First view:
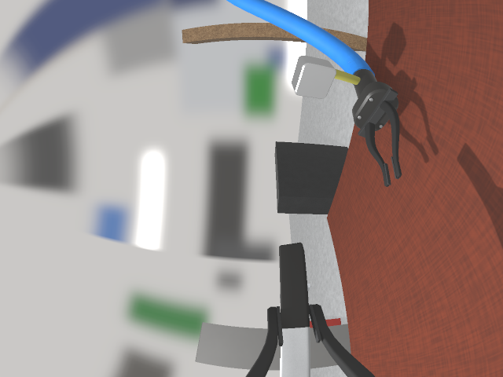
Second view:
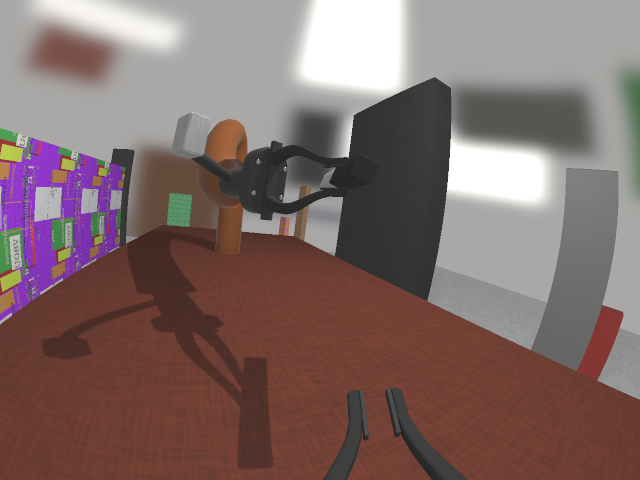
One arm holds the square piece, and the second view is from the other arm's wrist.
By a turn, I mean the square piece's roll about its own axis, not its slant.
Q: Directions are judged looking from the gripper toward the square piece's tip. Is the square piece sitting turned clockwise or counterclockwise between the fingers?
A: Counterclockwise
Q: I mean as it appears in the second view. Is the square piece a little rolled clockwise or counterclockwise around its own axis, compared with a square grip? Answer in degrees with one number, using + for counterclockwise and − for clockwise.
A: -18
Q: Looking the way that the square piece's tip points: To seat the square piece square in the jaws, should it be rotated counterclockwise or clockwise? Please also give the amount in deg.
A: Clockwise, 18°
